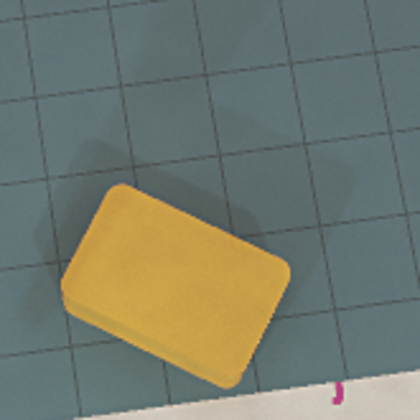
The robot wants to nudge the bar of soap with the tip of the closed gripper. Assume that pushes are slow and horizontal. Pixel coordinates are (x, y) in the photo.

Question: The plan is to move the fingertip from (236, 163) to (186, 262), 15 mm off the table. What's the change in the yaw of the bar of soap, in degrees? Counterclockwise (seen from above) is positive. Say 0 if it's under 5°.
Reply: 0
